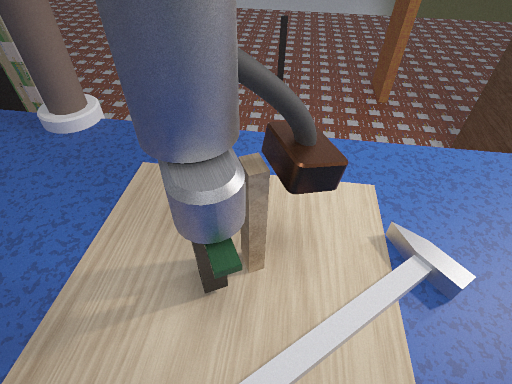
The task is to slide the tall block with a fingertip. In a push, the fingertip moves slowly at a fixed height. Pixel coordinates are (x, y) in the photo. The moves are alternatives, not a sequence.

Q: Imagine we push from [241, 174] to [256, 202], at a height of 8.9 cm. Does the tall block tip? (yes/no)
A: yes

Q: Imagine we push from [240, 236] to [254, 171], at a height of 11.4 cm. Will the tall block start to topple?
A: Yes
